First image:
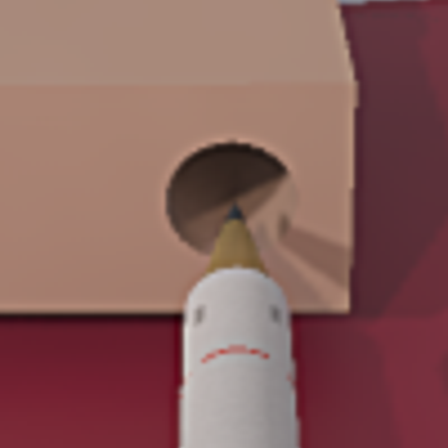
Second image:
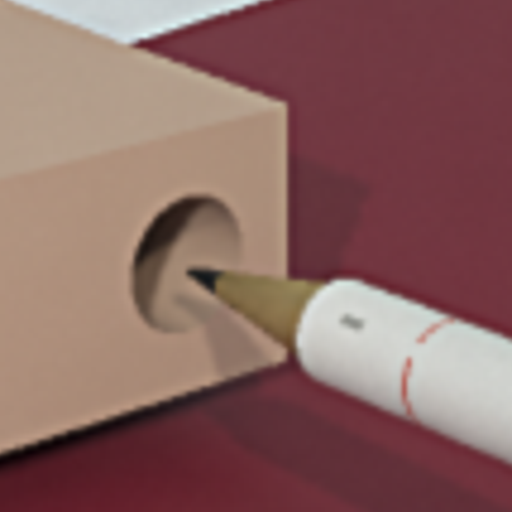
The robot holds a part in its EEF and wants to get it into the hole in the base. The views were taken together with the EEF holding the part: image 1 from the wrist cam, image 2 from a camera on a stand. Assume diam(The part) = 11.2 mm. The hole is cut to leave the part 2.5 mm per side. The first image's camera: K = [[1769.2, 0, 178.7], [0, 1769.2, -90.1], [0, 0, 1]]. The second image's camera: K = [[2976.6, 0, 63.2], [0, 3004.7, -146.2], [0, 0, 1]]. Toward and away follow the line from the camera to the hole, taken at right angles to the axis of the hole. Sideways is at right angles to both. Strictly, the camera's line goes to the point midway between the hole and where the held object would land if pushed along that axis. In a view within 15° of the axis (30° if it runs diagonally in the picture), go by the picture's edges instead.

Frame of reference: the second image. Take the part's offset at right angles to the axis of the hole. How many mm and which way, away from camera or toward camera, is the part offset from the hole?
1 mm away from the camera.
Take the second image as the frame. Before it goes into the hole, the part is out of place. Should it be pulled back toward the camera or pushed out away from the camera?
Pulled back
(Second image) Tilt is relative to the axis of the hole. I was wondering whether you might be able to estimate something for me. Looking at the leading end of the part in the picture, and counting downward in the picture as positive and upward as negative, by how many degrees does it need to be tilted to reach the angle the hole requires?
-2°
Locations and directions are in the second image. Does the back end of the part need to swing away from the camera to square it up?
Yes
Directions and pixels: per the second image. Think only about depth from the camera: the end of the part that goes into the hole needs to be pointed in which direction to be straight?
Toward the camera
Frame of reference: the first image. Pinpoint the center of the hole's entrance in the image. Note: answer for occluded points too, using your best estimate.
(231, 201)
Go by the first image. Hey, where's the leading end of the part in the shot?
(234, 208)
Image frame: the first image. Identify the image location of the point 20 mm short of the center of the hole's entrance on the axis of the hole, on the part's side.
(236, 289)
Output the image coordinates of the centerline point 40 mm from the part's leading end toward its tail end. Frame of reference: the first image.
(238, 387)
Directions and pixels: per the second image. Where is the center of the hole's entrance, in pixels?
(187, 264)
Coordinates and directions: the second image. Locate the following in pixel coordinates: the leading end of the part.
(191, 271)
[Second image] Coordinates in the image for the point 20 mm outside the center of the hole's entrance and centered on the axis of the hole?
(303, 318)
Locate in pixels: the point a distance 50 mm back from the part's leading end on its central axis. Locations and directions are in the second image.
(499, 396)
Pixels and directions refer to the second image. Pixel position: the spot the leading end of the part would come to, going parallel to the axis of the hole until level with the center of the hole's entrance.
(190, 271)
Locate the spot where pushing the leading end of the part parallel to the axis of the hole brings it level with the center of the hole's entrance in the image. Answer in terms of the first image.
(234, 208)
